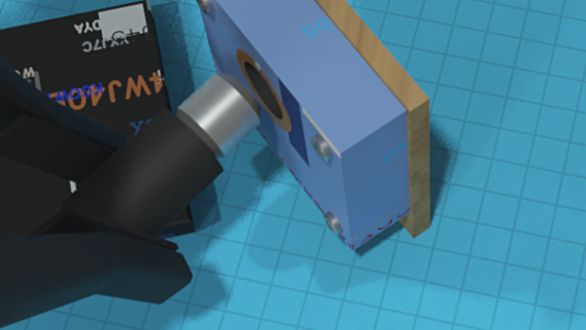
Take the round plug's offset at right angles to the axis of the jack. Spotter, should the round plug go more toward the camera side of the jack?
No
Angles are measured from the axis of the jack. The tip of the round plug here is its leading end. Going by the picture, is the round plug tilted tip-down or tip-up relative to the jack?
tip-up
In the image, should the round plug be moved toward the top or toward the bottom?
Bottom
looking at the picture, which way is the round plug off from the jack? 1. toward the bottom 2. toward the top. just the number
2
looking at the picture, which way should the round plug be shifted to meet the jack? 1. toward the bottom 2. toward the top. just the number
1
